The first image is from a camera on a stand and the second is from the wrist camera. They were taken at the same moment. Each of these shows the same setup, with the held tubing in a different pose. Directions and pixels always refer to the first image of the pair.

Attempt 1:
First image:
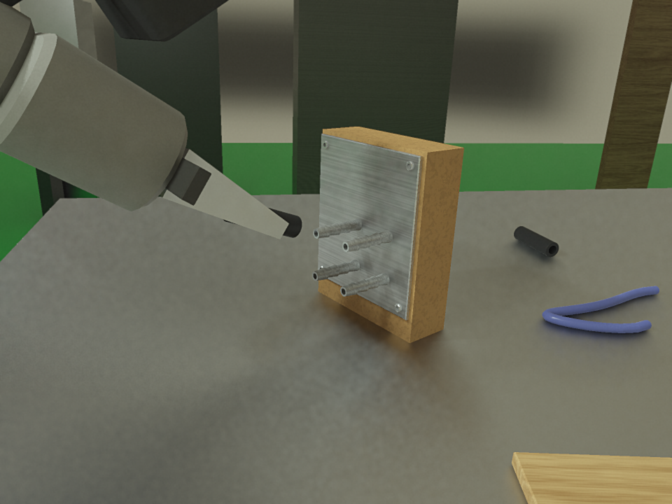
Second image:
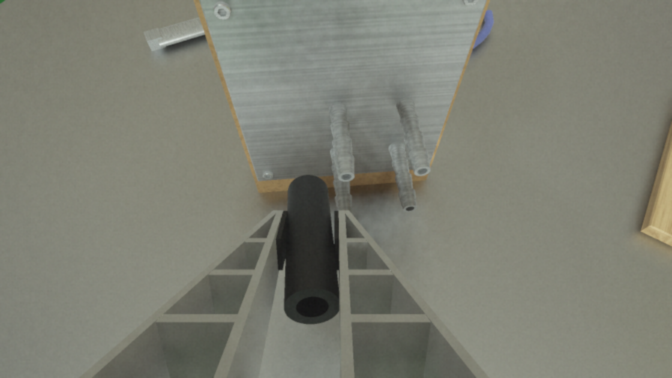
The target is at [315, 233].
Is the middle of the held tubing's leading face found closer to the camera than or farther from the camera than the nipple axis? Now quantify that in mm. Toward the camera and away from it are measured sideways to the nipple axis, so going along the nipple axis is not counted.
11 mm farther

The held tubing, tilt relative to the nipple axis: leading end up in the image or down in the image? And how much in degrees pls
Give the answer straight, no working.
20° down
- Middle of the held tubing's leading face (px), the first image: [294, 226]
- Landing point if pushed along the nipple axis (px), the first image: [302, 225]

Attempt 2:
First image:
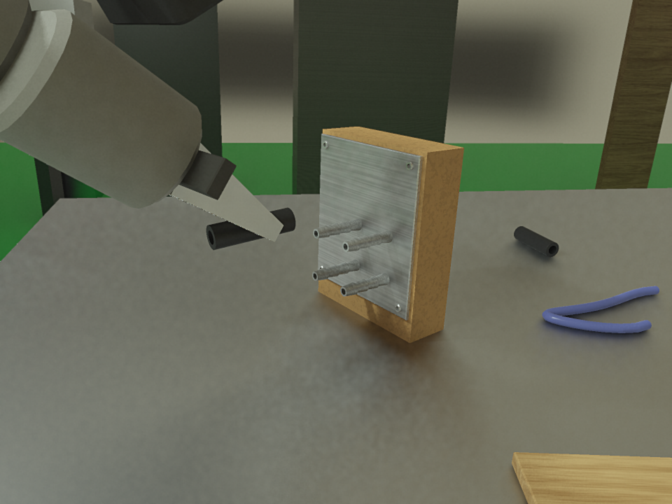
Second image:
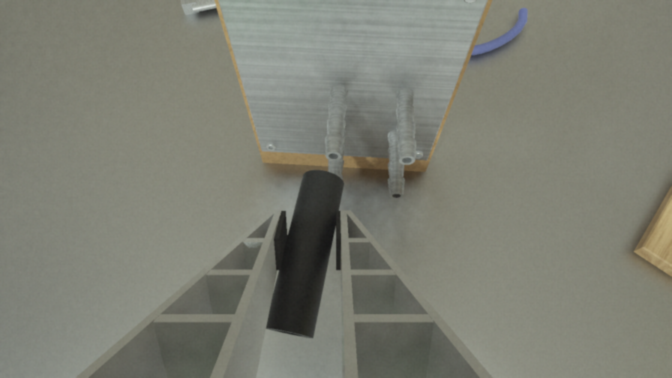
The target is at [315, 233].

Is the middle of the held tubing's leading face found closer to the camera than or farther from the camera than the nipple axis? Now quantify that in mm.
2 mm closer

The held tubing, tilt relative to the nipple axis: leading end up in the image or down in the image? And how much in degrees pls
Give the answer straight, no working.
2° up
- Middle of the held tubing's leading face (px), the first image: [290, 219]
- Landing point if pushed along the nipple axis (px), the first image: [314, 214]

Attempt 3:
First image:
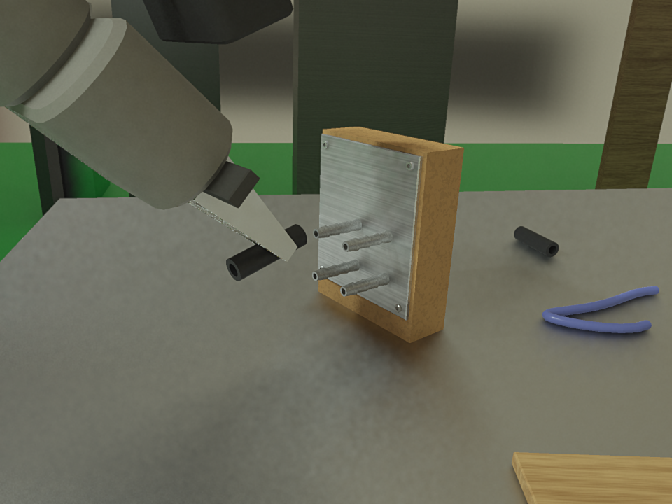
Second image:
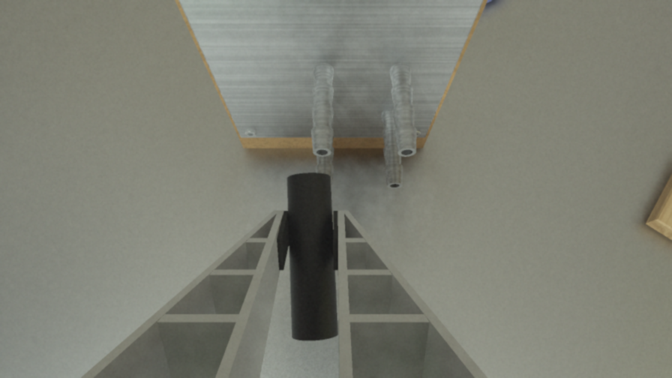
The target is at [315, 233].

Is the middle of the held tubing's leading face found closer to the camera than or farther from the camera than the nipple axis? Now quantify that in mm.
3 mm farther

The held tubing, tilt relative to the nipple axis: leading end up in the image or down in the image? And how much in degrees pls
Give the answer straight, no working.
14° up
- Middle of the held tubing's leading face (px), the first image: [300, 234]
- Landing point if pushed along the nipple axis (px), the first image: [311, 232]

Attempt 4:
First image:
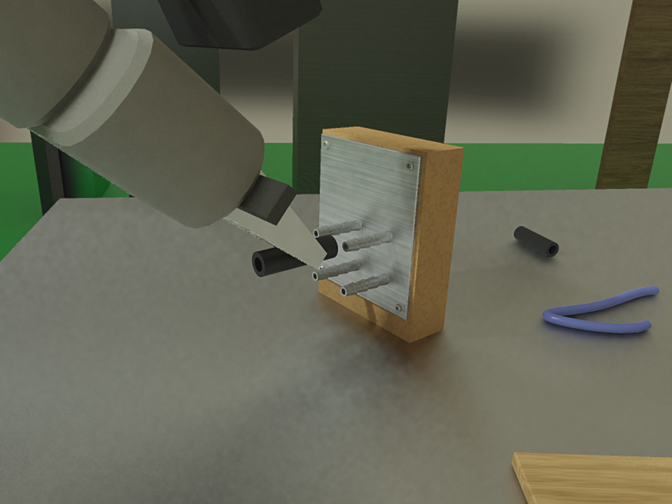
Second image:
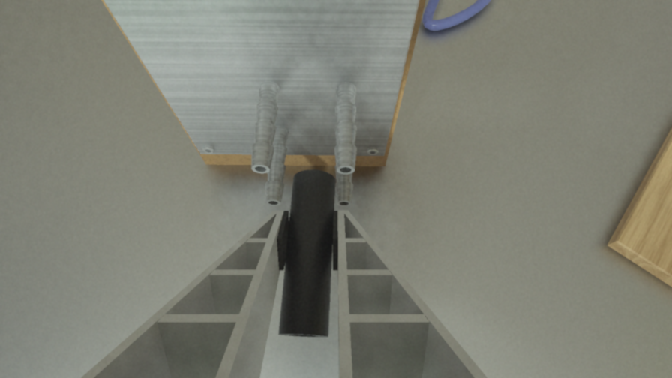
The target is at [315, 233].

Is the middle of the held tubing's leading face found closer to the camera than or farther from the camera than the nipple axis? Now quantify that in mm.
14 mm closer

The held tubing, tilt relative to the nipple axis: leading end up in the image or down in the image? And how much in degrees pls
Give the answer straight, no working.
1° up
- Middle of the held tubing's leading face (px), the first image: [331, 246]
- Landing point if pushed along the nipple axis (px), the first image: [334, 245]

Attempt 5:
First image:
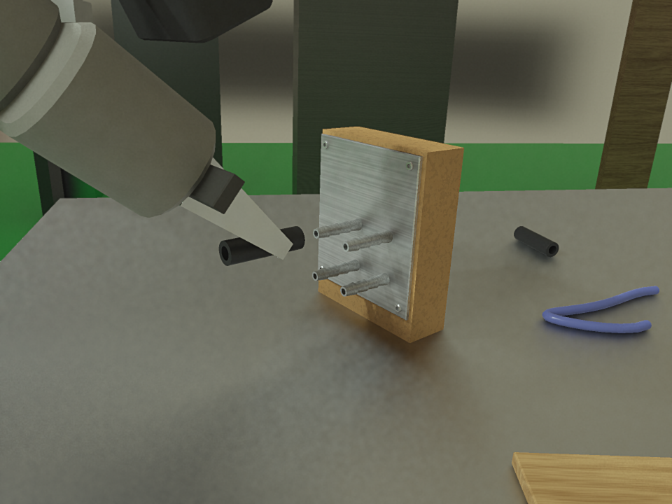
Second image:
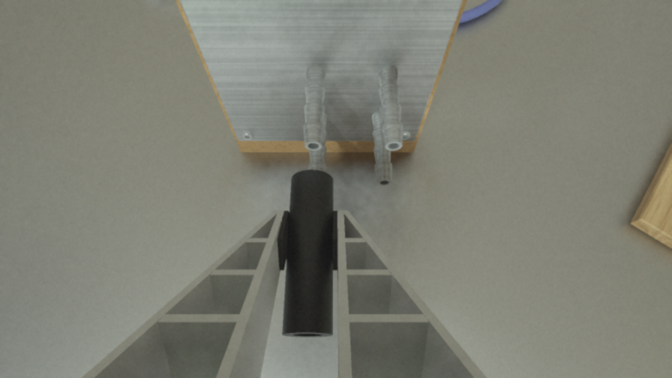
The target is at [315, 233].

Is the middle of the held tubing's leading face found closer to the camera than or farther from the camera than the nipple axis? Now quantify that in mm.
0 mm

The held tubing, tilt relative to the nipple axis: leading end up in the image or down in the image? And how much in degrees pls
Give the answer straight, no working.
0°
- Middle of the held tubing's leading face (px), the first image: [298, 237]
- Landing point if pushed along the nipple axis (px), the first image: [315, 233]
